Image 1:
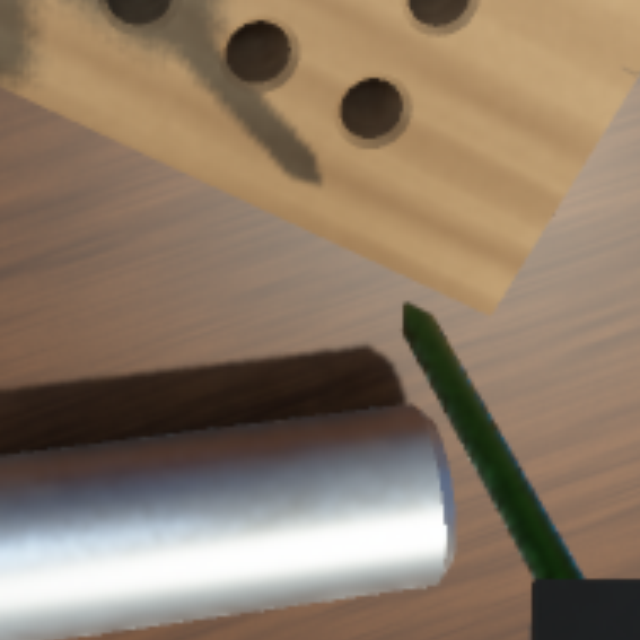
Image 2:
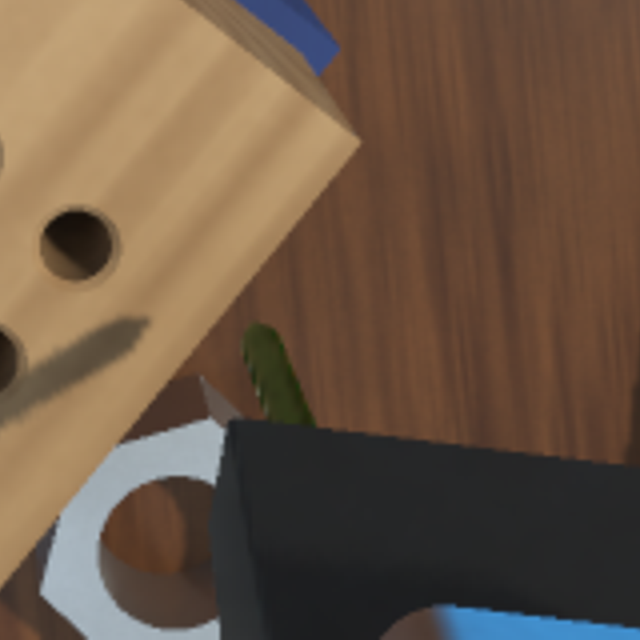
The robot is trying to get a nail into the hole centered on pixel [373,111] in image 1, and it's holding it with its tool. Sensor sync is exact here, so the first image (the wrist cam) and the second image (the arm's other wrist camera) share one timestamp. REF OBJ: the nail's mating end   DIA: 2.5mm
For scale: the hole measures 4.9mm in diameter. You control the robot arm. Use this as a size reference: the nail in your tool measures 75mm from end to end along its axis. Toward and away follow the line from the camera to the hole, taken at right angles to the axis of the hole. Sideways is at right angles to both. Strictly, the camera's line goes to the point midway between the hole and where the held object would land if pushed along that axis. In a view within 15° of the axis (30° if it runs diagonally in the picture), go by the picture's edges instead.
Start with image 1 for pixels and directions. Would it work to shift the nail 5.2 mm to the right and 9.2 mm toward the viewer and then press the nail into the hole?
Yes. It's already straight, so go ahead.
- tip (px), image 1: [406, 304]
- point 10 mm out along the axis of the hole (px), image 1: [405, 160]
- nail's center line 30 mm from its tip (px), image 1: [532, 530]
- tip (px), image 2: [253, 324]
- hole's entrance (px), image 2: [76, 248]
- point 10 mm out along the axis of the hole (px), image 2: [84, 296]
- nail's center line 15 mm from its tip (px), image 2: [287, 412]
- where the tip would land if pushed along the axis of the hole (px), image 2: [232, 269]
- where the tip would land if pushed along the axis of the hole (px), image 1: [371, 240]

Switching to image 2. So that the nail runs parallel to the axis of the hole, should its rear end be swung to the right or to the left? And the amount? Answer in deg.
0.0 degrees
